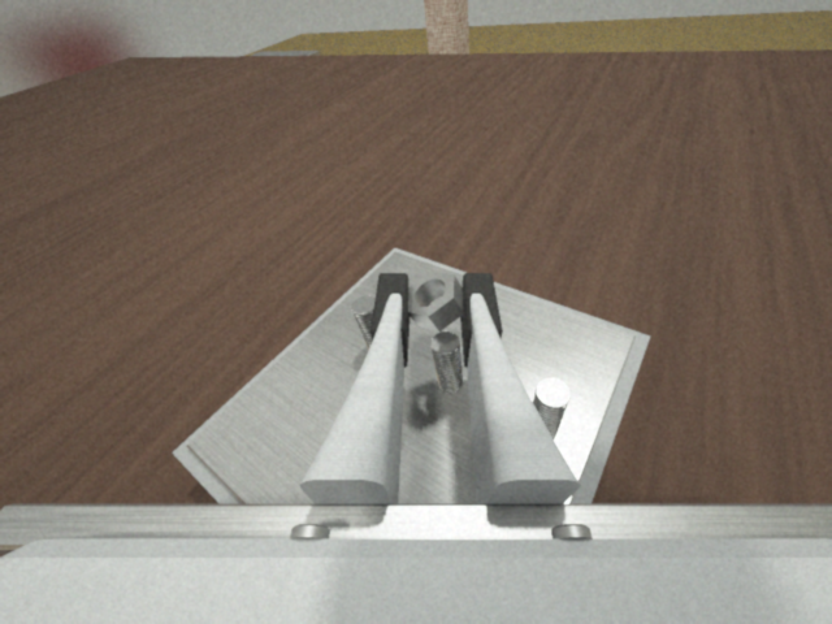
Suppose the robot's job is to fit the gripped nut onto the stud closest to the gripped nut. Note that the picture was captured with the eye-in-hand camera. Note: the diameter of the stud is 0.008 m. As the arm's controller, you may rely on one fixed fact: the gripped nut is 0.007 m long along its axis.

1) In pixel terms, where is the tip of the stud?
(445, 341)
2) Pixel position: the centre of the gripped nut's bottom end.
(441, 309)
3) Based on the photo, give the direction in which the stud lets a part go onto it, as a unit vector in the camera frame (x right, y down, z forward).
[0.12, 0.66, 0.74]
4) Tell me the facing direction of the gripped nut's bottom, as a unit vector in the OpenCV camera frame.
[0.44, 0.56, 0.70]
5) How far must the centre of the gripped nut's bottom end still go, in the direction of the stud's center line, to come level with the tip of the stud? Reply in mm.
8.5 mm
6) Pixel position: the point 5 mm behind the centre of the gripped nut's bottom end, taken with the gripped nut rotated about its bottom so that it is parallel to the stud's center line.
(439, 295)
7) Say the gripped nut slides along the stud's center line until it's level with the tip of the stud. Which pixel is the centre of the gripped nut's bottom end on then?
(444, 330)
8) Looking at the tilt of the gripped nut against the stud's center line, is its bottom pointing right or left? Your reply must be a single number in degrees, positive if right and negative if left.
20
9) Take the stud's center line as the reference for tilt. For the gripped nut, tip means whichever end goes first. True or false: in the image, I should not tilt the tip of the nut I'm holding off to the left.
False
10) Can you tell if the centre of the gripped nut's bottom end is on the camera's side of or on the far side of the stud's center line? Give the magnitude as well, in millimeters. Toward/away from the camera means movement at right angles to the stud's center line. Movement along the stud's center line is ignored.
Far side, 4.0 mm
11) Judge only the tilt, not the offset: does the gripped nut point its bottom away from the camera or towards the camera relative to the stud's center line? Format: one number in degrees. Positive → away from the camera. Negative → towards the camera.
1
